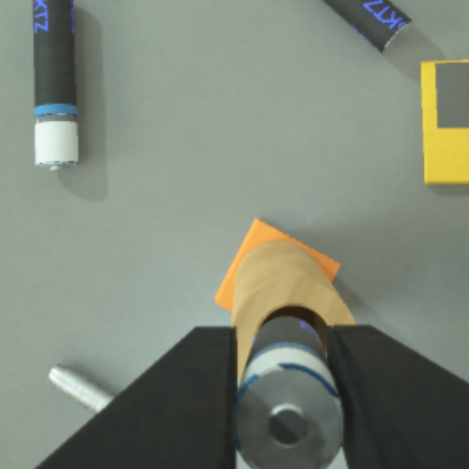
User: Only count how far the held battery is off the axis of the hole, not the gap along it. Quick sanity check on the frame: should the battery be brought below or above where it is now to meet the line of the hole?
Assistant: Below

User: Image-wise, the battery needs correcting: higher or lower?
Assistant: Lower

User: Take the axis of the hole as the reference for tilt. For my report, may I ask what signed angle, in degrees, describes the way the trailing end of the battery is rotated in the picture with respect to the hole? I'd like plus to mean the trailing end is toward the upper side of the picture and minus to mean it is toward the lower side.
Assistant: +6°

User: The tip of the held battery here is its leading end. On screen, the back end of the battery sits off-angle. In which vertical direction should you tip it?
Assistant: Down

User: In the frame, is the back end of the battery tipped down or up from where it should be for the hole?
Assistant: up

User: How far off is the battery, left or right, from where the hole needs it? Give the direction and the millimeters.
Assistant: 1.7 mm left

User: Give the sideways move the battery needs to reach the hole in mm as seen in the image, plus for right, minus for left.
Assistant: +1.7 mm

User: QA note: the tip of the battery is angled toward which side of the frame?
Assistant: Right

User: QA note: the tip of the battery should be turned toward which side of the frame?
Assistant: Left
